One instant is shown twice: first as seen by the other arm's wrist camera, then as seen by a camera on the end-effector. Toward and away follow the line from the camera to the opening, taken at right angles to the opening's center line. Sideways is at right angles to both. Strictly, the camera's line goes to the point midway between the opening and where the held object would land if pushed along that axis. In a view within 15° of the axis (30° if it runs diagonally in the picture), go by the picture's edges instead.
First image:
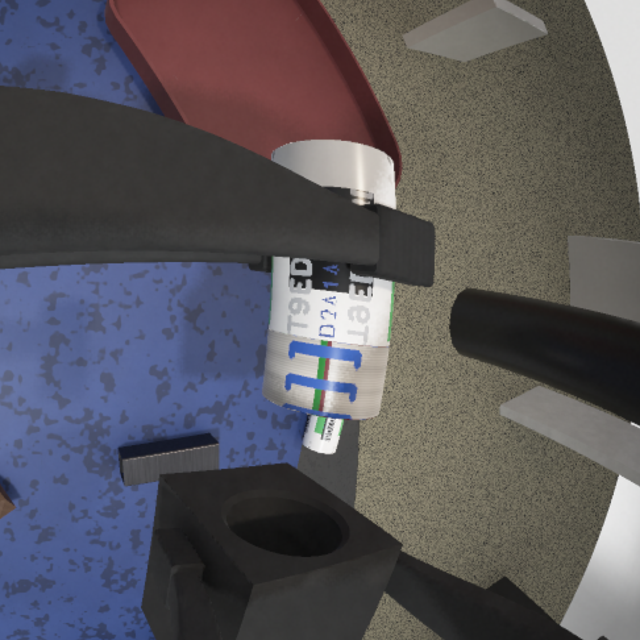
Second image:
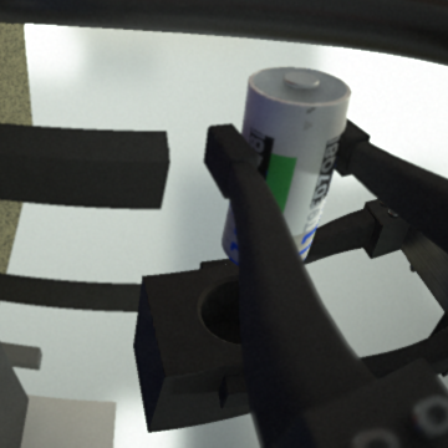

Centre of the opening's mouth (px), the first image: x=286, y=518
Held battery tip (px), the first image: x=320, y=402
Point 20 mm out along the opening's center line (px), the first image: x=304, y=434
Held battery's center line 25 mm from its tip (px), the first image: x=332, y=280
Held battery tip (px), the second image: x=265, y=243
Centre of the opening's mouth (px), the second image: x=244, y=308
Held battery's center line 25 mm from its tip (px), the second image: x=283, y=172
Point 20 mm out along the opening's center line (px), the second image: x=259, y=266
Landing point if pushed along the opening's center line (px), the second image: x=245, y=302
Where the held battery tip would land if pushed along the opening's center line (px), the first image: x=296, y=519
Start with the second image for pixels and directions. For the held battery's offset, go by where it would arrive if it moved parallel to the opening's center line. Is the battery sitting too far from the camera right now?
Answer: Yes
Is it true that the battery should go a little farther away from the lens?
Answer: No
